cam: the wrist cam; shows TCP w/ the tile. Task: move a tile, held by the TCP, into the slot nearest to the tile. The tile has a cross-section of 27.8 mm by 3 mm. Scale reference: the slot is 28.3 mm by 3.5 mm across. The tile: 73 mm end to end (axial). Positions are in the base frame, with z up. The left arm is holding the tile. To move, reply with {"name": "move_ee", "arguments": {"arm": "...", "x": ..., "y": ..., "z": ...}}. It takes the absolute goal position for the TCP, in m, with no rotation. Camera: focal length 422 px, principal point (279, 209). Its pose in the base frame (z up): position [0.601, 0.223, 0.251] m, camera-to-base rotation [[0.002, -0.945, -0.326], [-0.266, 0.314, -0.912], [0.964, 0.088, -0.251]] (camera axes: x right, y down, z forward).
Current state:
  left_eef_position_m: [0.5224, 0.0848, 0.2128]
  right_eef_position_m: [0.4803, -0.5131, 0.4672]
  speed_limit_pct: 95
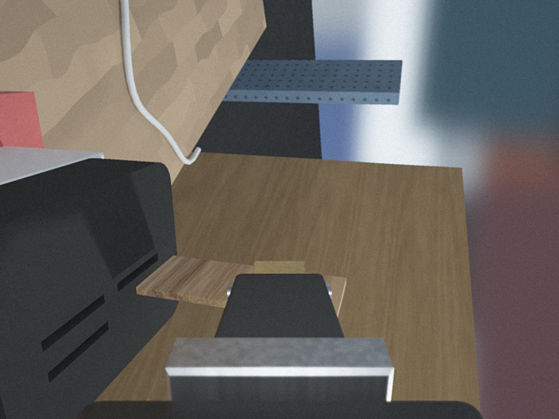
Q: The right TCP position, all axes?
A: [0.4803, -0.5131, 0.4672]
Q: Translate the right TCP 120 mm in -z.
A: {"name": "move_ee", "arguments": {"arm": "right", "x": 0.4803, "y": -0.5131, "z": 0.3472}}
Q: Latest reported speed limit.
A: 95%
